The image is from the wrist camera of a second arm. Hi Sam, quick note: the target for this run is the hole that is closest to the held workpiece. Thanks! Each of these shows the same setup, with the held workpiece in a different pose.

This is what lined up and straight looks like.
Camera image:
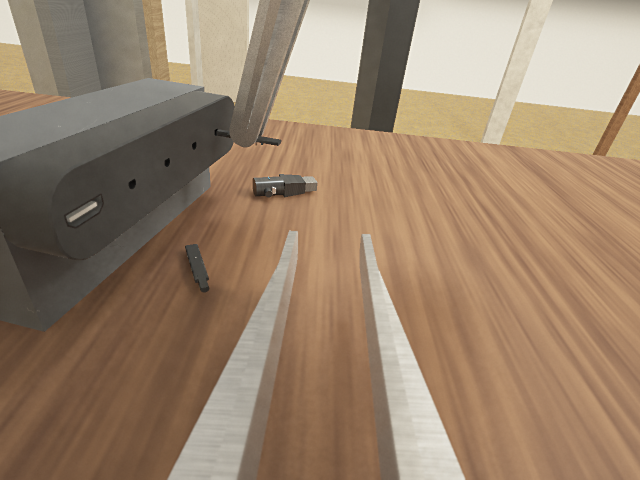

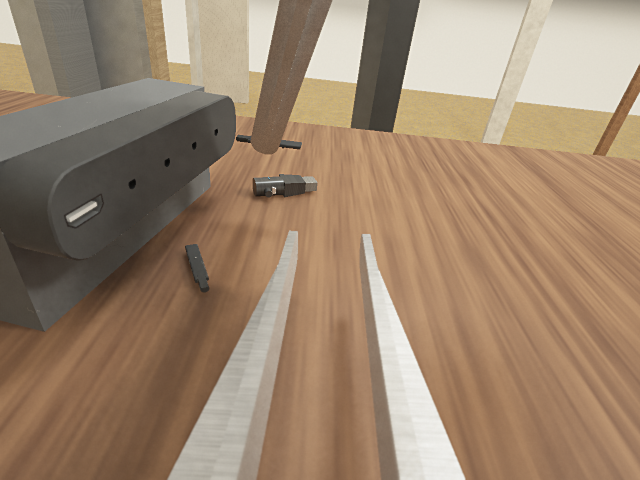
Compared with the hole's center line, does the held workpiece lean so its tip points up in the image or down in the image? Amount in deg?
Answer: down, 2°
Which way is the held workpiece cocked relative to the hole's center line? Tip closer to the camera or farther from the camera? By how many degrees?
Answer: closer, 5°
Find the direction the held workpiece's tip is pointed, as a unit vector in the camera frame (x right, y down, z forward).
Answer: [-0.99, -0.14, 0.04]
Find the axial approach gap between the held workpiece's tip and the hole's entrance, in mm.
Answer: 11.5 mm

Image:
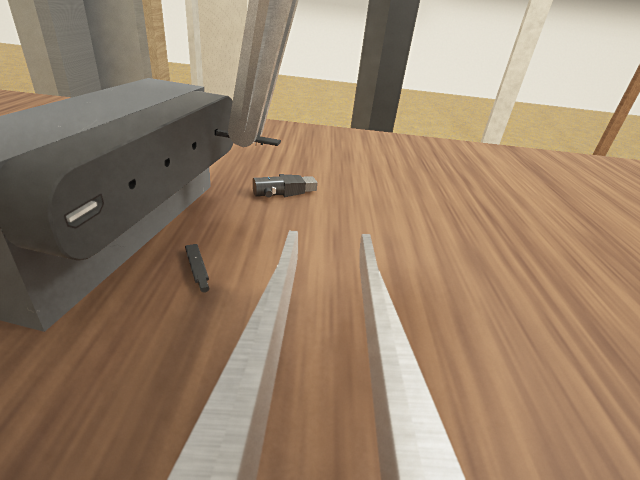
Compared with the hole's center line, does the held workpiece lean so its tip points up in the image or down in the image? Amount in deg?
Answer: 0°
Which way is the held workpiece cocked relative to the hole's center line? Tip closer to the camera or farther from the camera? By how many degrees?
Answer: 0°
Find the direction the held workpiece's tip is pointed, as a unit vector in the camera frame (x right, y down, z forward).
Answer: [-0.97, -0.20, 0.12]
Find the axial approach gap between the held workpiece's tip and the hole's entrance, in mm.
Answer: 0.8 mm
